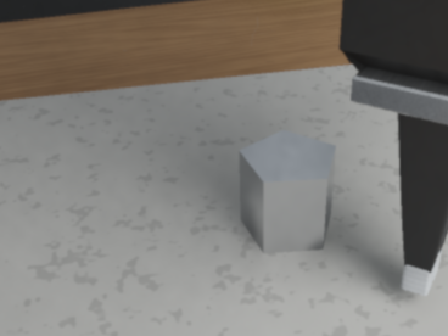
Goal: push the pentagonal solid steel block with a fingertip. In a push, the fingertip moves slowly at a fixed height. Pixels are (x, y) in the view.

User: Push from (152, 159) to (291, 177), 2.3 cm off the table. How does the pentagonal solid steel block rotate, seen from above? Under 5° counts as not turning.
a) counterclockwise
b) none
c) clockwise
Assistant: b

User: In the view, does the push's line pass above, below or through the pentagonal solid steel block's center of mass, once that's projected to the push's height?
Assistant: Through it

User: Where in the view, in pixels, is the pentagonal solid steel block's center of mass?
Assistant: (289, 192)

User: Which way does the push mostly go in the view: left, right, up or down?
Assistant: right
